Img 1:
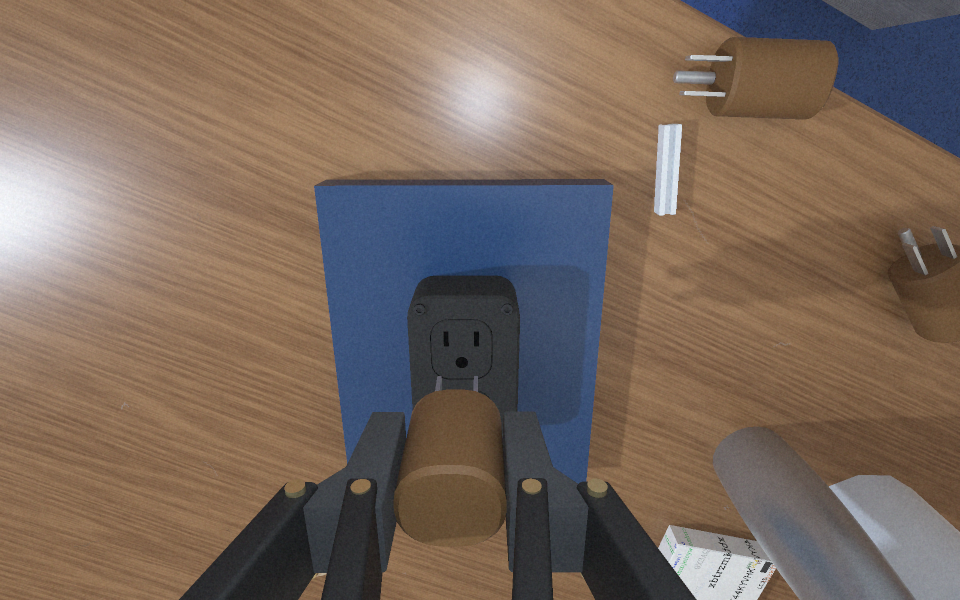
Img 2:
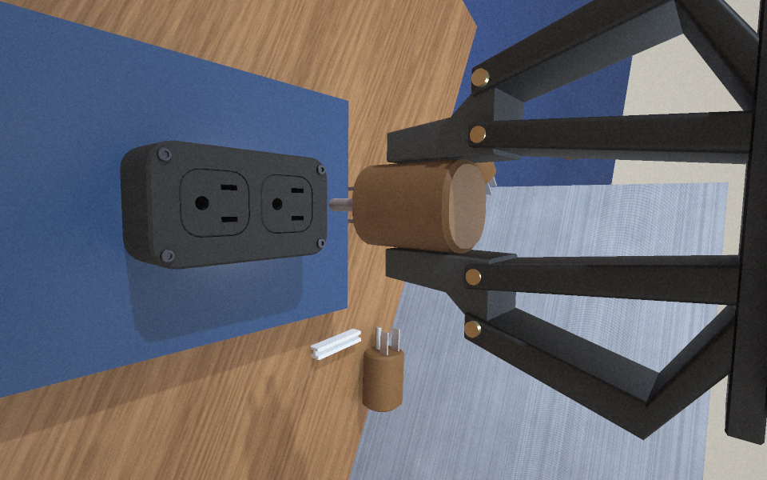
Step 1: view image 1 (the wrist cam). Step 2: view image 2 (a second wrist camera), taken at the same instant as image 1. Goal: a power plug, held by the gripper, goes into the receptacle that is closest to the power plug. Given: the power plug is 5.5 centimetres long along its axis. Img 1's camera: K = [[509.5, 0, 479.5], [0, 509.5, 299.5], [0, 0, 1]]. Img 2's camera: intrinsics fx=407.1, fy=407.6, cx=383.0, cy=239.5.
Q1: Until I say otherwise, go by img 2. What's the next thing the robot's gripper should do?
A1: It's lined up and straight, so push it straight in.
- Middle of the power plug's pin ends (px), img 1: (458, 395)
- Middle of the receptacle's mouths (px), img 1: (461, 350)
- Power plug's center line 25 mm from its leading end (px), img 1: (455, 439)
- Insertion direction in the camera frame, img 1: [0.00, -0.36, 0.93]
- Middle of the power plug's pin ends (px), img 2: (343, 204)
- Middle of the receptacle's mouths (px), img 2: (288, 204)
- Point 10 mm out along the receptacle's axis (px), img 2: (302, 204)
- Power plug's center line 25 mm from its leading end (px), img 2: (393, 205)
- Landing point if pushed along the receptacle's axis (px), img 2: (288, 204)
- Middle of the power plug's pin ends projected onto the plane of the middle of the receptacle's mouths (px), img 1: (461, 350)
